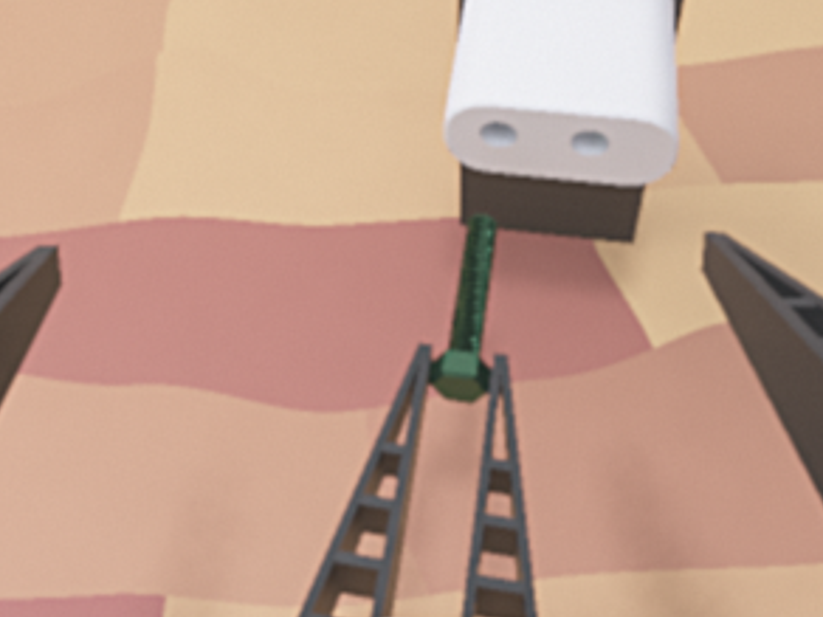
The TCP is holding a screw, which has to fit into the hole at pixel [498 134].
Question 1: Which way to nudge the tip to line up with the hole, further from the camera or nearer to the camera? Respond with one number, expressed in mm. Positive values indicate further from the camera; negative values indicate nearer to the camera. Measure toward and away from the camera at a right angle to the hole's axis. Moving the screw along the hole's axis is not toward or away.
-7.9
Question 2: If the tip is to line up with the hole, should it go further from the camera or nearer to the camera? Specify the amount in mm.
nearer, 7.9 mm
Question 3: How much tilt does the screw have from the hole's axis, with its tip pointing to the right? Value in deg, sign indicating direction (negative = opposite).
0.7
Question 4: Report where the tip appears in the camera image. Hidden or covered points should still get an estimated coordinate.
(482, 223)
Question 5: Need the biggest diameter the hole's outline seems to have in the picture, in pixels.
39 px
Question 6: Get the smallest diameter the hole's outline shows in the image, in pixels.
25 px
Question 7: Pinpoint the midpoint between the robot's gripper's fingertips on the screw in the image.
(463, 356)
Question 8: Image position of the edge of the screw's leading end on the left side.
(467, 221)
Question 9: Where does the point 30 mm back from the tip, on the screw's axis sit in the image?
(461, 367)
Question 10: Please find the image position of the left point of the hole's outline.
(479, 131)
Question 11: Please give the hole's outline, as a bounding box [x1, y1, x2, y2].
[479, 121, 517, 146]
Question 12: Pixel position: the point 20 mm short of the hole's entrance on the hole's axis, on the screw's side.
(487, 218)
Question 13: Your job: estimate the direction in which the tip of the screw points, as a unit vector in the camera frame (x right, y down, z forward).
[0.17, -0.67, 0.72]
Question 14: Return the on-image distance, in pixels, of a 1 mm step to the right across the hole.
5.1
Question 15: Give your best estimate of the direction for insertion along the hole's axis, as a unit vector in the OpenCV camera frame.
[0.15, -0.70, 0.70]
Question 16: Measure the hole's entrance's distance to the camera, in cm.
19.5 cm
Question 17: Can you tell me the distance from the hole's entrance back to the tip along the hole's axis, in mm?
15.8 mm
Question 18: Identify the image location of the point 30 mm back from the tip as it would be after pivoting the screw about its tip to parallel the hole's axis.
(463, 370)
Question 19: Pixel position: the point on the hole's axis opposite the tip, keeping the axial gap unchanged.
(490, 199)
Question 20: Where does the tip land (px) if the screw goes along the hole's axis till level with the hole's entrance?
(491, 159)
